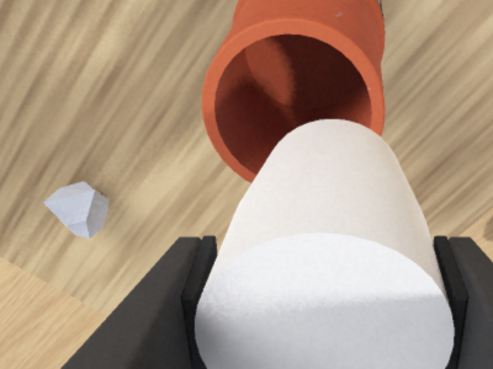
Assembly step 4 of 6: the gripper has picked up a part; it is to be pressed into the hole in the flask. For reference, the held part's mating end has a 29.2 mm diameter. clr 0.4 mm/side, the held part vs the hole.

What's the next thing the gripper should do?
Shift the part 0.9 cm left and 0.4 cm closer to the camera. Then push it straight in.
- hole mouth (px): (293, 116)
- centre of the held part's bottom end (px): (332, 185)
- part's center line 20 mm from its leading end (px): (329, 248)
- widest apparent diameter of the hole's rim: 159 px
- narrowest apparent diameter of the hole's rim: 149 px
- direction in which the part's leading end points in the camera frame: [0.04, -0.60, 0.80]
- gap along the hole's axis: 1.7 cm
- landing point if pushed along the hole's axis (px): (335, 142)
